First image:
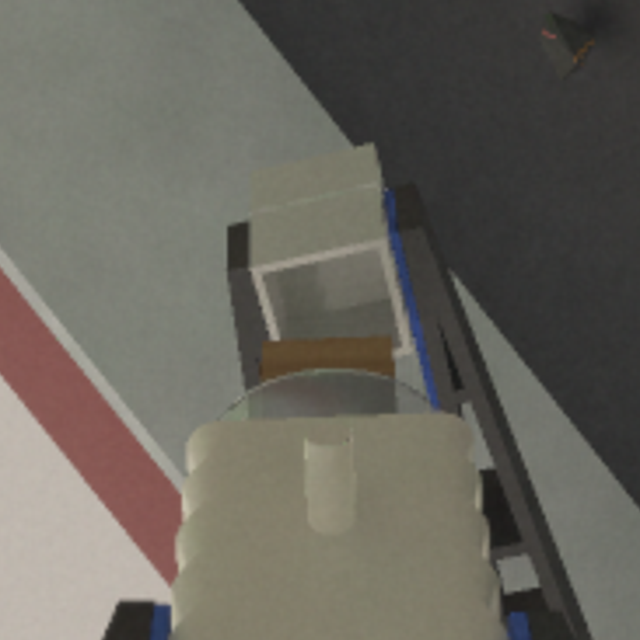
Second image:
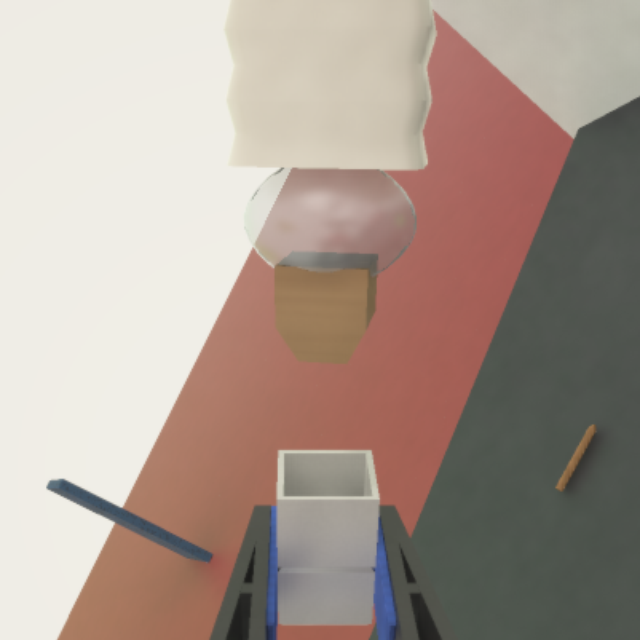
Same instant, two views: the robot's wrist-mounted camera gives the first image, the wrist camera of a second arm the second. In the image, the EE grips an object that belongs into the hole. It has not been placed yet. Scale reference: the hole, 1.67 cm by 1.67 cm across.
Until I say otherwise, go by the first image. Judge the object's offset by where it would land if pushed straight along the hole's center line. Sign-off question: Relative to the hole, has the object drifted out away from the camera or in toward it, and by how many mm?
In toward the camera, 4 mm

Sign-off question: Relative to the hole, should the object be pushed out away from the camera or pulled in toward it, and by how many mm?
Out away from the camera, 4 mm

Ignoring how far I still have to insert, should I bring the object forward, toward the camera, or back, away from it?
I should bring it back.

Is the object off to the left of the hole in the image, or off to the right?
It's off to the left.

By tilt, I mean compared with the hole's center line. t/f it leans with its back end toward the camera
true

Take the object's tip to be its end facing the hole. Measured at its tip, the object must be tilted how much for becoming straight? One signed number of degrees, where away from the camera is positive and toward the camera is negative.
-6°

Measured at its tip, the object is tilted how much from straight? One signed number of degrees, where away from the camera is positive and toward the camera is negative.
+6°

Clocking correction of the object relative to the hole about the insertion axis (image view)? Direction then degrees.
CCW 11 deg

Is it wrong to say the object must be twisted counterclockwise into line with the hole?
No

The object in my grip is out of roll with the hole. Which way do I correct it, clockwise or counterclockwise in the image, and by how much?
Counterclockwise, by 11°.
